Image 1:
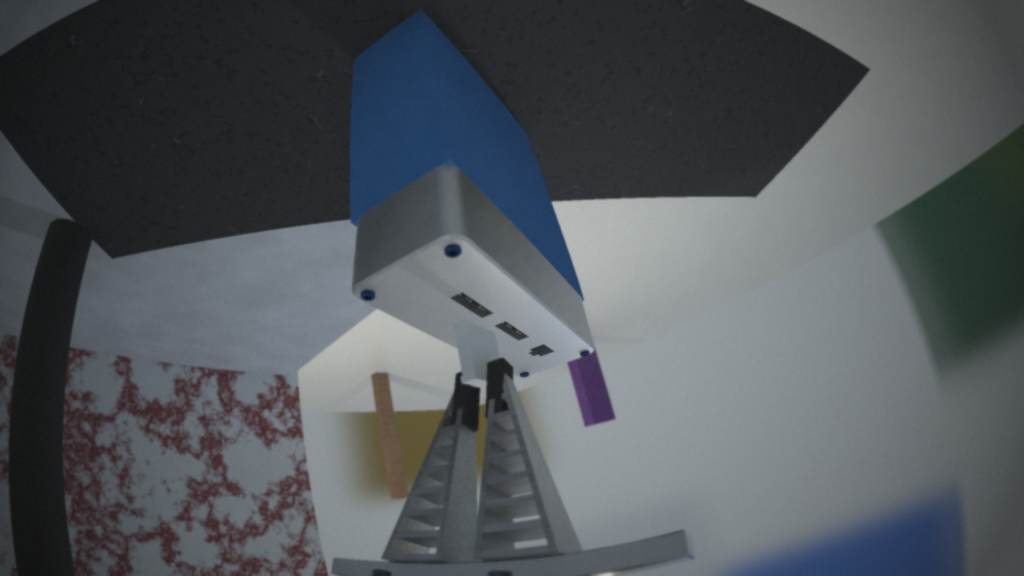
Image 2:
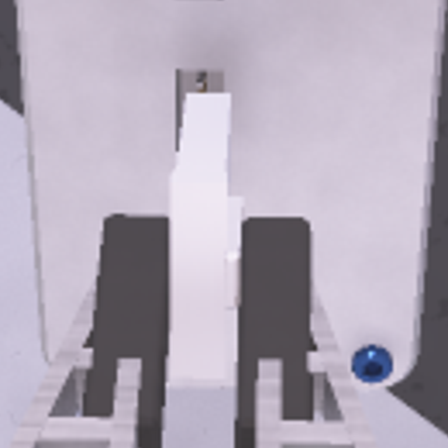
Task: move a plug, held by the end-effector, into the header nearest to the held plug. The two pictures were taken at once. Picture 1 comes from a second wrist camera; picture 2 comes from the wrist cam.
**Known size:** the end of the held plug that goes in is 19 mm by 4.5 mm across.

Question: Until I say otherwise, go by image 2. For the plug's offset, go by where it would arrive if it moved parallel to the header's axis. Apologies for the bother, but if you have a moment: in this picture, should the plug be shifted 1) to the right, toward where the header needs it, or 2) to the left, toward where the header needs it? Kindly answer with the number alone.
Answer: 2
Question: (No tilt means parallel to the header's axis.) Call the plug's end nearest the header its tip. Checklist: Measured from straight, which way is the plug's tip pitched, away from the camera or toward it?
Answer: The tip is pitched 7° away from the camera.
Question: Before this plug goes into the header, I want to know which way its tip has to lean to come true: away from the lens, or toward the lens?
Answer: Toward the lens
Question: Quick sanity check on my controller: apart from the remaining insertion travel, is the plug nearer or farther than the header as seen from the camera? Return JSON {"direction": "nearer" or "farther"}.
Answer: {"direction": "nearer"}
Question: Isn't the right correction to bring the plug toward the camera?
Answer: No
